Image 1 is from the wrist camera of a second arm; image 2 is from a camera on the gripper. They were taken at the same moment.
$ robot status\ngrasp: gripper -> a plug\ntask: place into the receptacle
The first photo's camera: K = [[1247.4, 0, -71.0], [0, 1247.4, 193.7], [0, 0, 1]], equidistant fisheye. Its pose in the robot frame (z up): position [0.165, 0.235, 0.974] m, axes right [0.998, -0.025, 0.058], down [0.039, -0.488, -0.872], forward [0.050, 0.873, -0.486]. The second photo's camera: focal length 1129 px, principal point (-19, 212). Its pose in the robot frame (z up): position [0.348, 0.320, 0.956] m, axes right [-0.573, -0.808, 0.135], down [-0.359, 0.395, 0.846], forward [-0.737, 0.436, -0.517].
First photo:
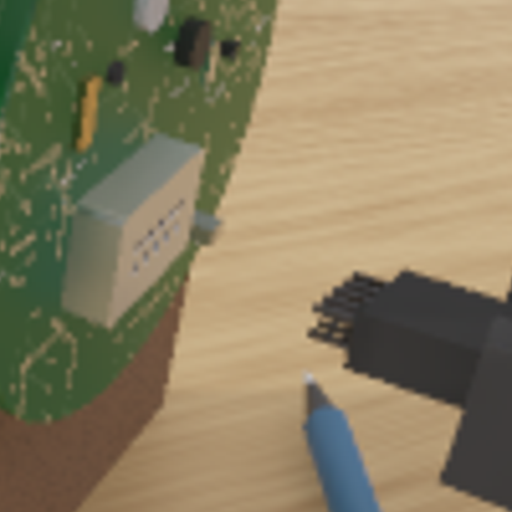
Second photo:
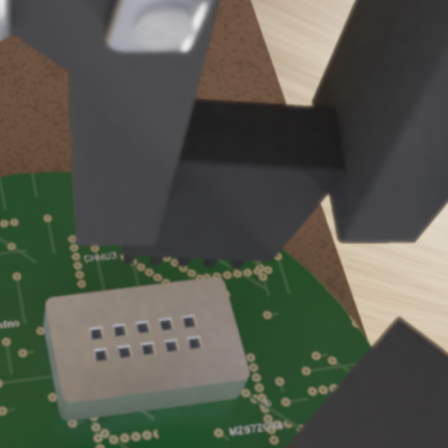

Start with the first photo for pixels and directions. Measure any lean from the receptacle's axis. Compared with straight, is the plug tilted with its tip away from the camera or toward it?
It's tilted with its tip away from the camera.

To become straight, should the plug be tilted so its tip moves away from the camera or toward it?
It should be tilted so its tip moves toward the camera.

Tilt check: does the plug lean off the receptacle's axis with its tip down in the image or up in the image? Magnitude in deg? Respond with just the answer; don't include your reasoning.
Down, 2°

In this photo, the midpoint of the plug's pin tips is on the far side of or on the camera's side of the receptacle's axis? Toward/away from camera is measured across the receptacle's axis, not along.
Camera's side

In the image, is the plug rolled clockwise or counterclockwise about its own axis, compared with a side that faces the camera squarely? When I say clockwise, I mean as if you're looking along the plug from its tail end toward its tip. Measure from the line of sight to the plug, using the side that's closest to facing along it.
Counterclockwise

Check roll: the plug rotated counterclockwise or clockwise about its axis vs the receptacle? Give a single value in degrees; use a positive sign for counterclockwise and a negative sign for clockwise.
-7
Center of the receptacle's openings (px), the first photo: (158, 235)
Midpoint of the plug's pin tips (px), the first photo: (331, 302)
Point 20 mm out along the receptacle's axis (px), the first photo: (292, 283)
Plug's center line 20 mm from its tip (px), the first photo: (472, 348)
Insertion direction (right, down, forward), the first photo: [-0.83, -0.31, 0.46]
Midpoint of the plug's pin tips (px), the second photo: (180, 250)
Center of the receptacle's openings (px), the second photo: (145, 337)
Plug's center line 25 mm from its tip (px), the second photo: (242, 155)
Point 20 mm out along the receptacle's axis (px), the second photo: (163, 273)
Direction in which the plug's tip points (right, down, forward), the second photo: [-0.11, 0.44, 0.89]
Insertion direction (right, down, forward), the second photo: [0.01, 0.52, 0.85]
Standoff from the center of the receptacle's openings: 26 mm
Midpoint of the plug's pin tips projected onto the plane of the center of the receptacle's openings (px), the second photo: (155, 337)
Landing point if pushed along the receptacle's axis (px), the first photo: (154, 238)

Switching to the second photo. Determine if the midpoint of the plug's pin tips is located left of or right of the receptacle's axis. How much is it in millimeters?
Right, 1 mm

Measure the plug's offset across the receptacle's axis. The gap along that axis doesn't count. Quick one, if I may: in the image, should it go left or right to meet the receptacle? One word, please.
left
